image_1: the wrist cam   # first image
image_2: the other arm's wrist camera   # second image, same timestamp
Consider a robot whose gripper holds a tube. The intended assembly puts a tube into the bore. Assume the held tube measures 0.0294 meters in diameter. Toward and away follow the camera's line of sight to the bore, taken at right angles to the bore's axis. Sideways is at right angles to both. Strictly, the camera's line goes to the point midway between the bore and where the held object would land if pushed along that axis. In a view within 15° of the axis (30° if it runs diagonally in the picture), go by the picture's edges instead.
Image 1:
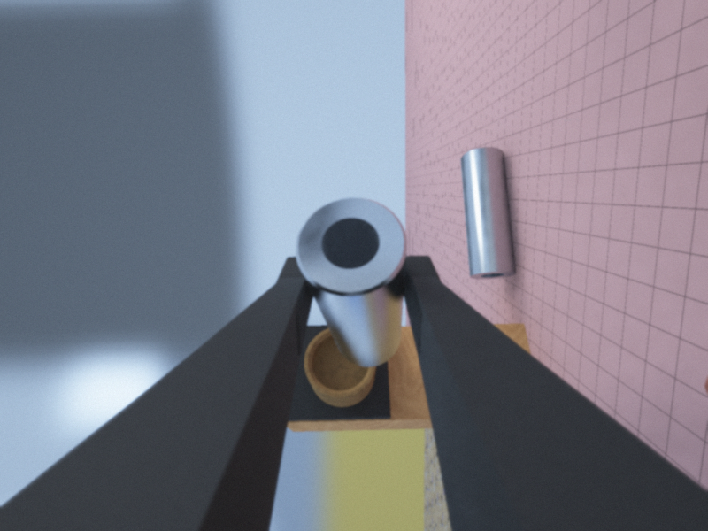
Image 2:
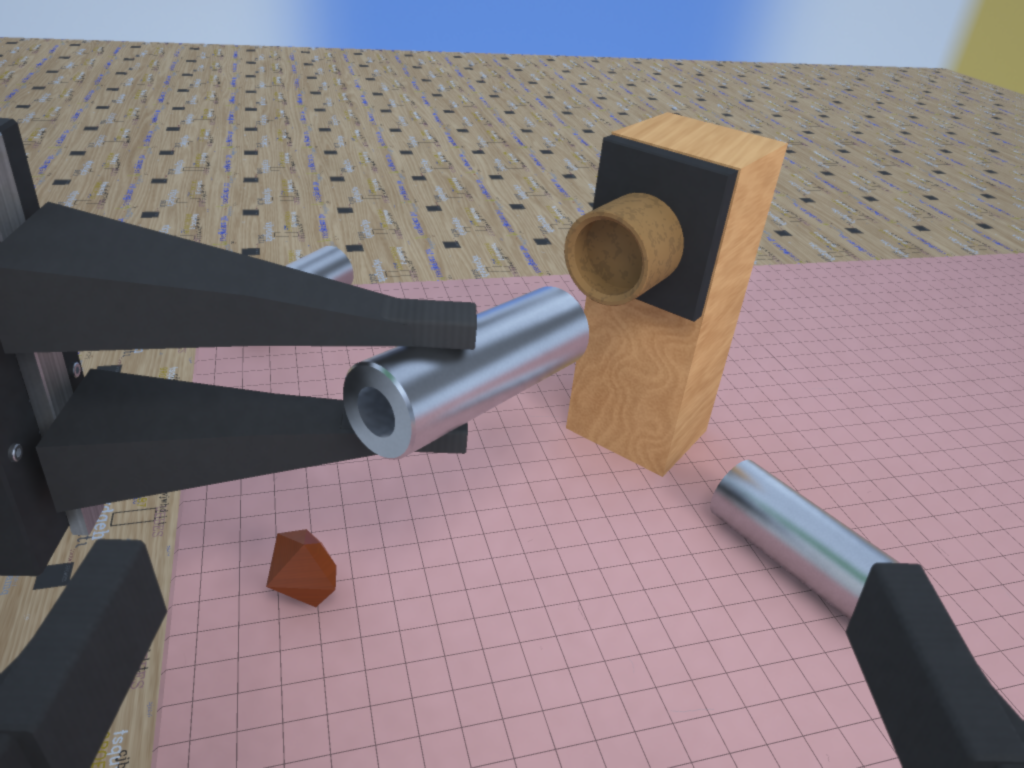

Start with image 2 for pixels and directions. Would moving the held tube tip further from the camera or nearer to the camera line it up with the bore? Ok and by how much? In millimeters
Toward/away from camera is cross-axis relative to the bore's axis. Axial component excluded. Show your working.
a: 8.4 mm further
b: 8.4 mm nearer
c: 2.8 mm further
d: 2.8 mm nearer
Image 2: tip at (554, 326), bore at (604, 259)
Image 1: tip at (367, 333), bore at (340, 360)
Let g be the gap along the axis, d the offset away from image 2's camera, and s the offset downward in image 2
s ≈ 11.4 mm
In image 2 it looks 26.9 mm out along the axis: 0.58 g + 0.81 d - 0.03 s = 26.9
In image 1 it looks 9.4 mm out along the axis: 0.26 g - 0.77 d + 0.59 s = 9.4
Solving: g = 35.2 mm, d = 8.4 mm
Answer: b
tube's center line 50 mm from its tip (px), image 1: (360, 292)
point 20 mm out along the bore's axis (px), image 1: (338, 349)
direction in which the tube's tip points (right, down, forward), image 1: [0.08, 0.43, 0.90]
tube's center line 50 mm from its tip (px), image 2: (461, 371)
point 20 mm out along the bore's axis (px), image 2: (576, 276)
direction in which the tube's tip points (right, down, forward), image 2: [0.62, -0.33, 0.71]
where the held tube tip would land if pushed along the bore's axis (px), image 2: (605, 294)
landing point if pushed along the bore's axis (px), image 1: (366, 355)

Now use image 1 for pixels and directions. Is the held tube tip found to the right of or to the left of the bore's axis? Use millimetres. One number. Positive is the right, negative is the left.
13.8

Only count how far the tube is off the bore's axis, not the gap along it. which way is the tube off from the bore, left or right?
right
